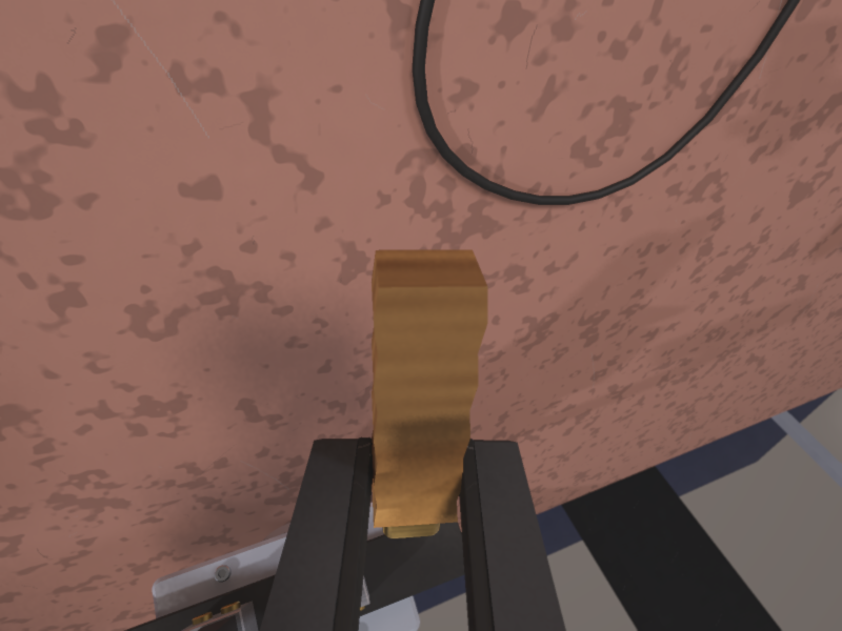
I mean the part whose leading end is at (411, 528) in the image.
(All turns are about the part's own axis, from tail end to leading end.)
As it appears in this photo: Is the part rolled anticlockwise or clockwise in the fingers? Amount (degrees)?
6° anticlockwise
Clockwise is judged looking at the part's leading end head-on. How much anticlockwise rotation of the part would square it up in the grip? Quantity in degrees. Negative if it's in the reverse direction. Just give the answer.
6
